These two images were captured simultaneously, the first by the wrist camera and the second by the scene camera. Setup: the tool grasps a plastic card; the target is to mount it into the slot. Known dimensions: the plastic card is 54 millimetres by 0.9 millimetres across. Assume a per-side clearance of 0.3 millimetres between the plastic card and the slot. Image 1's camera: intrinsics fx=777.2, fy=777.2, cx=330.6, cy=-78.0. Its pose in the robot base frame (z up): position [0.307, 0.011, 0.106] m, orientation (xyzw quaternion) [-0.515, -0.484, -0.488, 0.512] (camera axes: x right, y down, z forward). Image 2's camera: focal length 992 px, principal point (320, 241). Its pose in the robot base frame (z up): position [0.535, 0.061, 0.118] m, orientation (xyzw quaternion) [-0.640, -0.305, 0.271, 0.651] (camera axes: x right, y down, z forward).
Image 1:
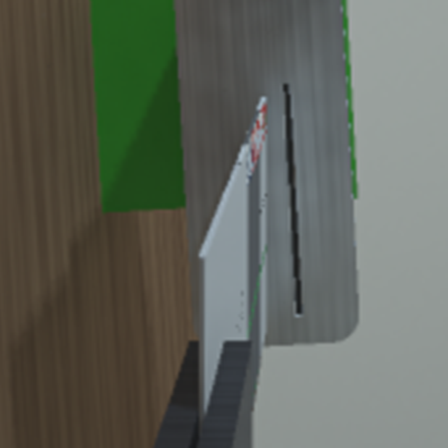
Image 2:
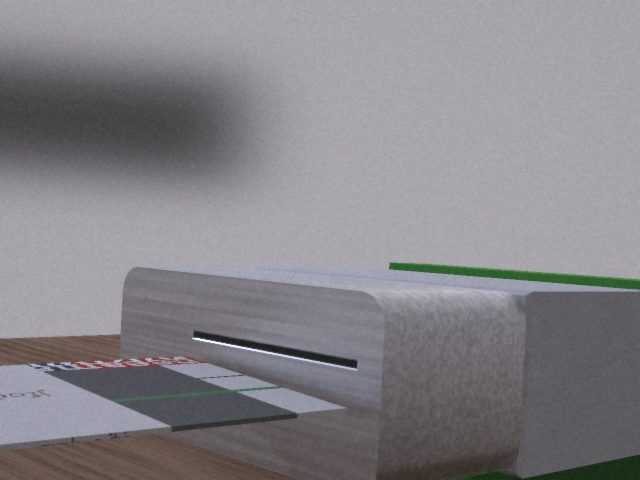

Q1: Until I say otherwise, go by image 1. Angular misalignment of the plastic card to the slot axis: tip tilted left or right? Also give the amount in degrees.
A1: 0°

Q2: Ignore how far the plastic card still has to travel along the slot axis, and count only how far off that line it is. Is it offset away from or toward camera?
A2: Away

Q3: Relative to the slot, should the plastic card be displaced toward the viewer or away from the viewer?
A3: Toward the viewer

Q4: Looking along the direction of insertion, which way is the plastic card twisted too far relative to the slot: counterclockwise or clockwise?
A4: clockwise

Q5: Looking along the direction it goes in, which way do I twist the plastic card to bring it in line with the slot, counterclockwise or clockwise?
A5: Twist it 3° counterclockwise.

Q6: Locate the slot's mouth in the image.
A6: (292, 199)

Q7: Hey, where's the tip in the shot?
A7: (263, 213)

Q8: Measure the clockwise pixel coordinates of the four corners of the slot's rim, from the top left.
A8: (283, 87), (289, 87), (302, 311), (295, 311)

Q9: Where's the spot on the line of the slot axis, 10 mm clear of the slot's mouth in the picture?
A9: (290, 215)

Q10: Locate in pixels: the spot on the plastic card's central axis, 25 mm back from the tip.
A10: (253, 260)

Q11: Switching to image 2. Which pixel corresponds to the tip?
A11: (259, 381)

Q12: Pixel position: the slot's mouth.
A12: (266, 348)

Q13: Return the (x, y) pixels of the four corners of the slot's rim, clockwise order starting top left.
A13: (194, 331), (353, 360), (352, 368), (194, 337)

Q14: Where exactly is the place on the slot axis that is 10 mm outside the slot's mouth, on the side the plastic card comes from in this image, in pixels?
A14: (228, 349)

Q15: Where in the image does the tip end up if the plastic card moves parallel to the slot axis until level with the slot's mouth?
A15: (270, 380)

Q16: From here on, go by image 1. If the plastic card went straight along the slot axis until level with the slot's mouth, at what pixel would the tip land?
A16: (264, 208)

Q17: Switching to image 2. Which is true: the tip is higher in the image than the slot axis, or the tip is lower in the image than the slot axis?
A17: lower

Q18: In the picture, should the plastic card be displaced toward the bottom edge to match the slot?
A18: No
